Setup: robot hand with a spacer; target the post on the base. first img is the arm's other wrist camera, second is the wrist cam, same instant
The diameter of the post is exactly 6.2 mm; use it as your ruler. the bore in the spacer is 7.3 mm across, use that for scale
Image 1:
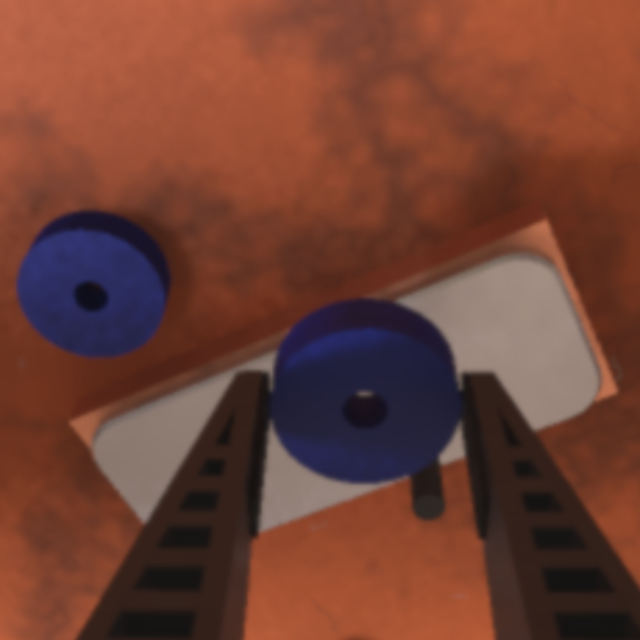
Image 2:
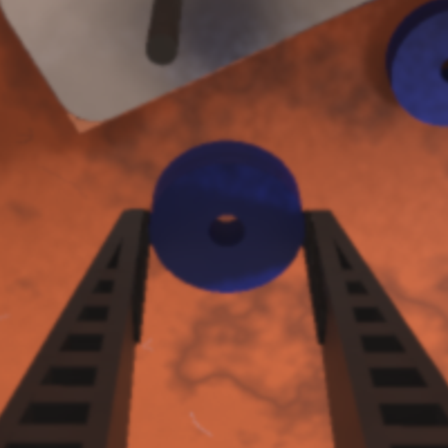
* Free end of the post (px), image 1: (428, 508)
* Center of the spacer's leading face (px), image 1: (364, 376)
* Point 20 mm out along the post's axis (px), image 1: (436, 586)
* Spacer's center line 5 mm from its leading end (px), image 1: (364, 394)
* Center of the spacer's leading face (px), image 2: (226, 205)
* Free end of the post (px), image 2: (161, 50)
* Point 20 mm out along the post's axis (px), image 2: (155, 95)
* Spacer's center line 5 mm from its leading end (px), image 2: (226, 218)
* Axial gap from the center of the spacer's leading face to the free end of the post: 4 mm
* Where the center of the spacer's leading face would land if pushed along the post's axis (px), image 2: (225, 196)
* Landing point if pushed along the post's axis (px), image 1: (364, 364)

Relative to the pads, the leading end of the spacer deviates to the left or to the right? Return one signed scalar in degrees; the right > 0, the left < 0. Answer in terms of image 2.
0

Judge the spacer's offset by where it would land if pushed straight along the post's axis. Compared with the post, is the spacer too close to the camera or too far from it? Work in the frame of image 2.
Too far

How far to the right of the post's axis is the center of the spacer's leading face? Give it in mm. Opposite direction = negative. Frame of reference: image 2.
14

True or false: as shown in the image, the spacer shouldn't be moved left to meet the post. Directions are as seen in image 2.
False

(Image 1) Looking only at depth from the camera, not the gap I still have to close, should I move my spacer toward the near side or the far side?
Toward the far side.
